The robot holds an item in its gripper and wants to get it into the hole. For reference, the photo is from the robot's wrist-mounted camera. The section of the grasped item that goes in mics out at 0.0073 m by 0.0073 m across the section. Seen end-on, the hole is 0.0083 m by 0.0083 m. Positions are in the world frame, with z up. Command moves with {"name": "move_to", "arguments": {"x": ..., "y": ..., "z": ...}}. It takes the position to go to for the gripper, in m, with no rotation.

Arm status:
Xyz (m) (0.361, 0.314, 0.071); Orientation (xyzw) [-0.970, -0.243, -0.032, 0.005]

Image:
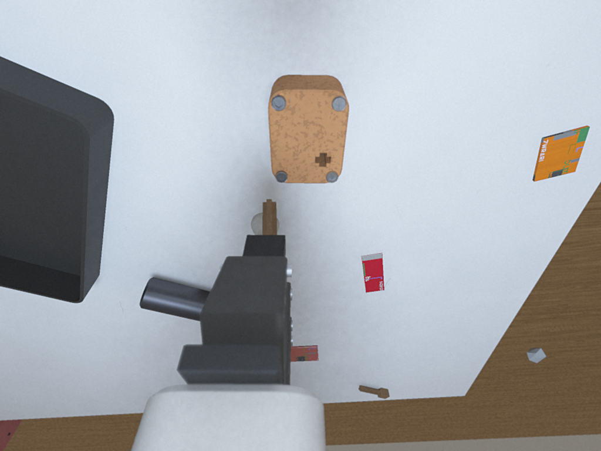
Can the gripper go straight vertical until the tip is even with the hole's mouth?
{"name": "move_to", "arguments": {"x": 0.361, "y": 0.314, "z": 0.058}}

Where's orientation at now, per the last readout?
[-0.970, -0.243, -0.032, 0.005]
